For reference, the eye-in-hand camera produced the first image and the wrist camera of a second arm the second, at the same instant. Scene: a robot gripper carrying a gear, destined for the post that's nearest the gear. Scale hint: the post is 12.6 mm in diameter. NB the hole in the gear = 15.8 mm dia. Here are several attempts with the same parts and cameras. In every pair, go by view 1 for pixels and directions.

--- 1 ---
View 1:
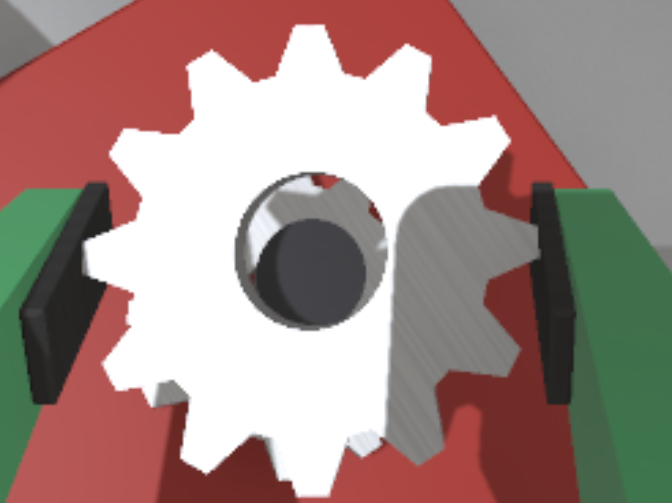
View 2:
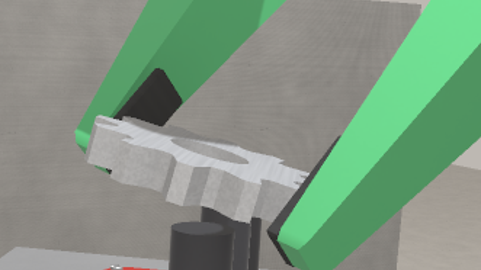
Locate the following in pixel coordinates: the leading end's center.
(317,249)

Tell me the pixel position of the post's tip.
(311,274)

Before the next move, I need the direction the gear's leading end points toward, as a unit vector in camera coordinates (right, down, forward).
[0.00, 0.24, 0.97]

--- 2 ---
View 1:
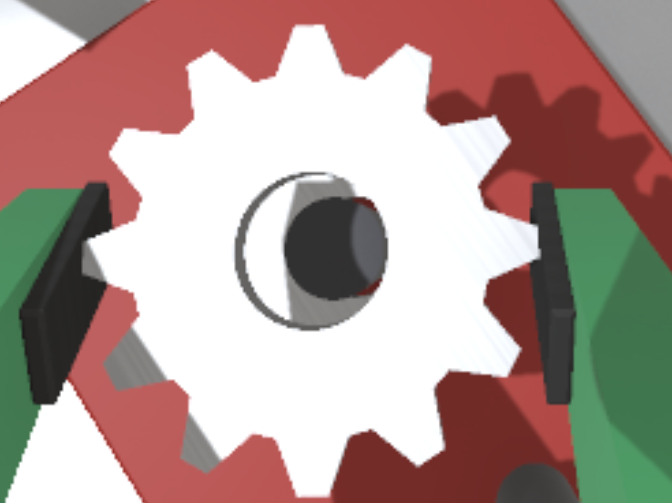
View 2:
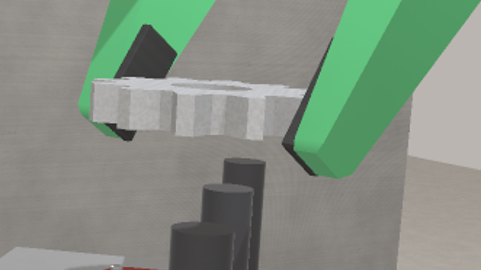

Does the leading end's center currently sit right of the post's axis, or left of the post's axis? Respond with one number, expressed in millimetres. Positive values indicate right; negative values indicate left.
0

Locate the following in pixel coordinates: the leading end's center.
(317,249)

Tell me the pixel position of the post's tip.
(334,248)

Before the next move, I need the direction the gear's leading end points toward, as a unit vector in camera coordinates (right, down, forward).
[0.00, 0.24, 0.97]

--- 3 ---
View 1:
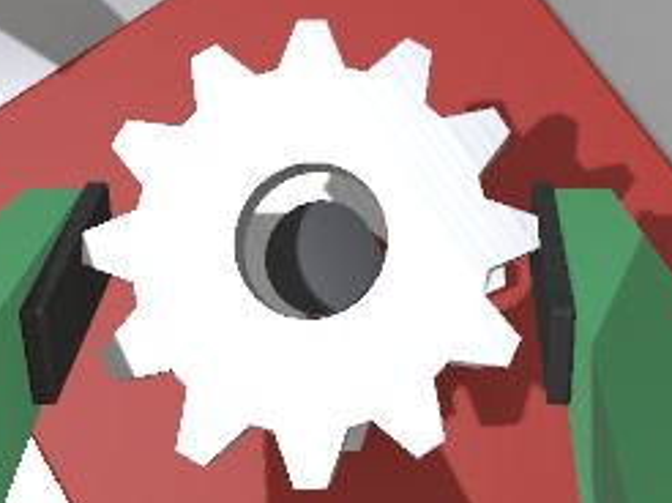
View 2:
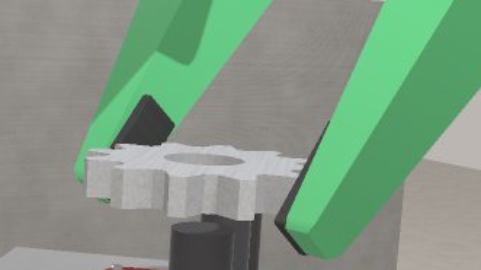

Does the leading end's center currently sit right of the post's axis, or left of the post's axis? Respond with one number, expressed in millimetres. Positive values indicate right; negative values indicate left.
0

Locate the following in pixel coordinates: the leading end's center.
(317,245)

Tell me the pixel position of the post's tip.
(320,256)

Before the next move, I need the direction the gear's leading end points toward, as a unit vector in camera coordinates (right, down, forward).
[0.00, 0.33, 0.95]

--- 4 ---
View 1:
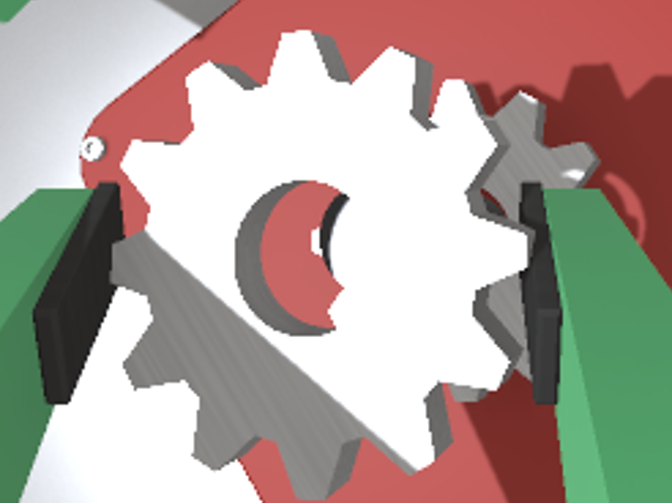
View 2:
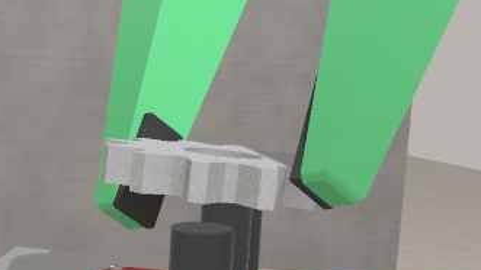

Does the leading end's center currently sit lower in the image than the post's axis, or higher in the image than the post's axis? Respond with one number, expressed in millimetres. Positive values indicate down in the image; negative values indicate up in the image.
+2

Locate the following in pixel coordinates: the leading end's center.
(328,251)

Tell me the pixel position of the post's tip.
(370,236)

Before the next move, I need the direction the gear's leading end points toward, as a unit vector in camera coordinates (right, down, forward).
[0.26, 0.15, 0.95]
